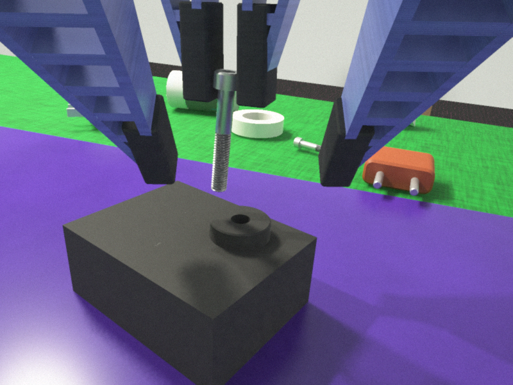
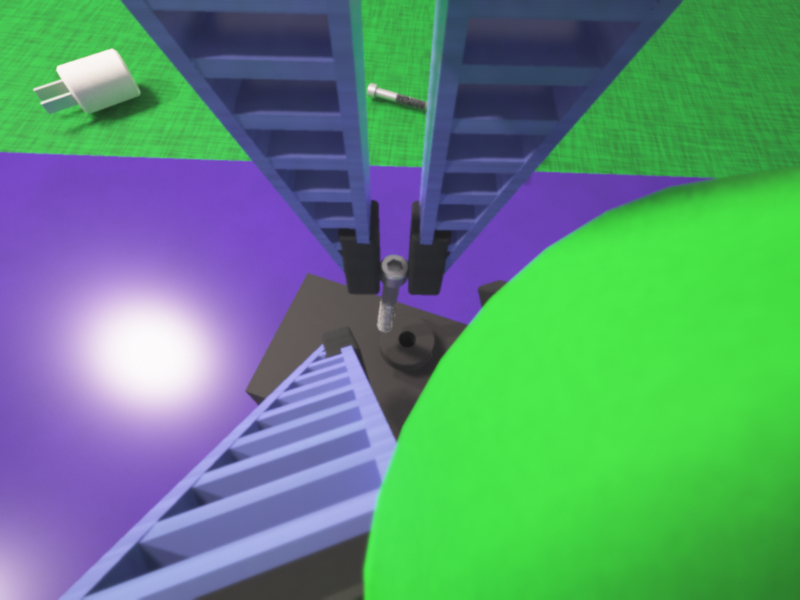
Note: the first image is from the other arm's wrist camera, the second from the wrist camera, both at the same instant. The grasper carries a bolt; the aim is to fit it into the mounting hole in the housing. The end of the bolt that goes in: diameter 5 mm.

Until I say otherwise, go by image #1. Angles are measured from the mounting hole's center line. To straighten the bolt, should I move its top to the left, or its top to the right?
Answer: Top to the left
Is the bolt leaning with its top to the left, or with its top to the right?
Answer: Top to the right
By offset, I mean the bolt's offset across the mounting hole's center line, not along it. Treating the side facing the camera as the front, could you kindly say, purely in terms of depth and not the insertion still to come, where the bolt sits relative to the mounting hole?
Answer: Behind it
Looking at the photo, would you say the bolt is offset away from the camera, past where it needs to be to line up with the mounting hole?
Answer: Yes
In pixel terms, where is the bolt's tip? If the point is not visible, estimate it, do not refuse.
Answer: [218, 188]
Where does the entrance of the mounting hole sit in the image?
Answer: [240, 219]
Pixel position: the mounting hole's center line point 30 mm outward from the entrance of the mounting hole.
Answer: [244, 127]
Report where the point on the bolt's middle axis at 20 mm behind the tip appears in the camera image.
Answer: [223, 127]
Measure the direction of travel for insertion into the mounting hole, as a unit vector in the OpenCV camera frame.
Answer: [-0.05, 0.91, 0.42]
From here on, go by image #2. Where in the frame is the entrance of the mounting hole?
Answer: [407, 339]
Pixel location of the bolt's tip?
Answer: [384, 326]
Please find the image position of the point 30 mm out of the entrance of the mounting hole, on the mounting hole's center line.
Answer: [413, 298]
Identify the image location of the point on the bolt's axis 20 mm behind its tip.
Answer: [389, 296]
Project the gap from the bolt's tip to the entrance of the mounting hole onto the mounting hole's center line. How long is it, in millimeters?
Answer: 9 mm
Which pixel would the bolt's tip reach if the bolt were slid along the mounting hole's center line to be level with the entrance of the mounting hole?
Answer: [384, 336]
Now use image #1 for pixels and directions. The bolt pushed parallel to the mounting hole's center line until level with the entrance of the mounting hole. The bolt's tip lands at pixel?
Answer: [218, 212]
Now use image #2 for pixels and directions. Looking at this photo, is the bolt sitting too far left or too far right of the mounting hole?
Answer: It's sitting too far left.
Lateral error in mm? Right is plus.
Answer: -8 mm
